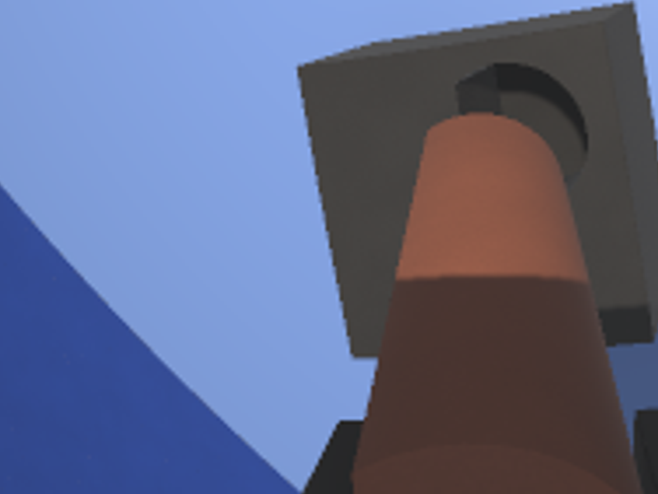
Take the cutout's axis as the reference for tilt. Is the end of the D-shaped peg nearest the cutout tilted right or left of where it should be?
left
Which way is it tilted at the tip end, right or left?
left
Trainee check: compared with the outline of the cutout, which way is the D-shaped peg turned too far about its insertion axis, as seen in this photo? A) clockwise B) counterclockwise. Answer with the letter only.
A
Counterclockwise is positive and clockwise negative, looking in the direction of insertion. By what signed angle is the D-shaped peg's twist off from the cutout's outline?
-8°
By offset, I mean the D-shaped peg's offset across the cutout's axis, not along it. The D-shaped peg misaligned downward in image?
Yes
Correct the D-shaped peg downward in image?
No
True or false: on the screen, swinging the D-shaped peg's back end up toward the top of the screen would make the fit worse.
False
